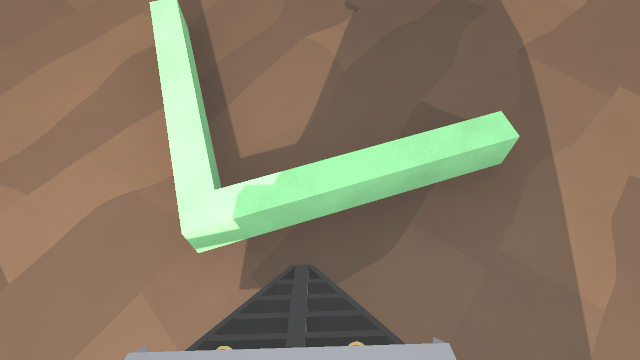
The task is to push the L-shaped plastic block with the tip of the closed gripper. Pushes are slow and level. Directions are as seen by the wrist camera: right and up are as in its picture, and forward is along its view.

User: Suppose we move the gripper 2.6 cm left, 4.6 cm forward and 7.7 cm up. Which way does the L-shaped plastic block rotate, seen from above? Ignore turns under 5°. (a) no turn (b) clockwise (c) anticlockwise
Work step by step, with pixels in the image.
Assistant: The push goes from (302, 276) to (258, 111).
In the image, it goes mostly up.
The center of mass is at (265, 136). Projected to the push's height, it's at (263, 128).
The push's line passes through the center of mass.
Pushing up, through the center of mass, slides it with almost no turn.
Answer: a
